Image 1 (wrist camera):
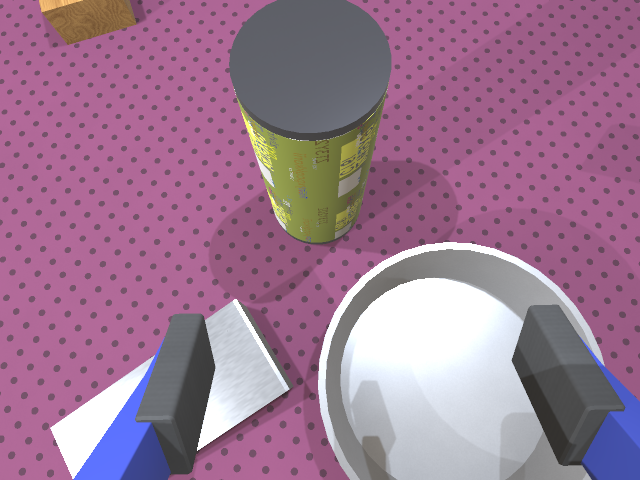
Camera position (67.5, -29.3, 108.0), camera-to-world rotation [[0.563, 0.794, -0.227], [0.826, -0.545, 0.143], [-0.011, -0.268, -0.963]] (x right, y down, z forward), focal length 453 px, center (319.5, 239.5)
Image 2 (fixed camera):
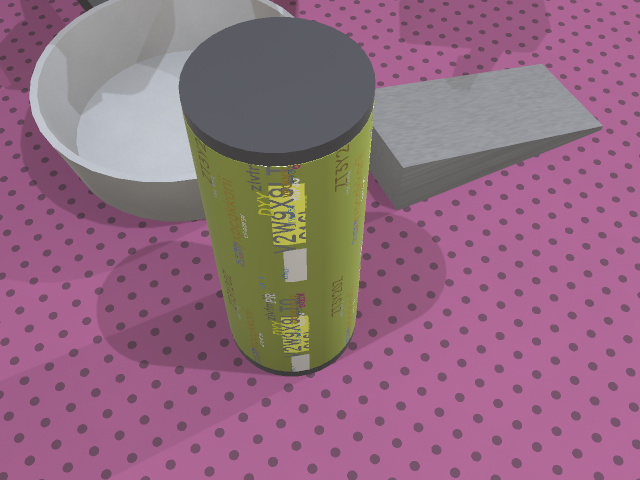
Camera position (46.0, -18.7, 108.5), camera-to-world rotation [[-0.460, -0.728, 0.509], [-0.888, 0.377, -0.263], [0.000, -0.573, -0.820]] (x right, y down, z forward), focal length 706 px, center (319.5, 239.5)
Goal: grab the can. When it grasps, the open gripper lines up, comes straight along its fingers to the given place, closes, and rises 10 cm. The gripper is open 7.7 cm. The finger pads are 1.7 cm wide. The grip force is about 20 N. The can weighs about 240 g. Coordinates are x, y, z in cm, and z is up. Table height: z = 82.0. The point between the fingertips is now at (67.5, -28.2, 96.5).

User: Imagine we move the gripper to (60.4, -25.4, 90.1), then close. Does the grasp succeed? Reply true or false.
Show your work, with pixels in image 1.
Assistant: Open fingertips: (216, 172) and (396, 167)
Their height above the table: 8.1 cm
Way in: clear.
The fingers overlap it by 2.2 cm from their tips.
Width at the pads: 4.8 cm
Once gripped, the pads press on it about 25° from head-on.
Weight: about 240 g
Center of mass: (314, 153)
The pads can hold that.
Answer: true
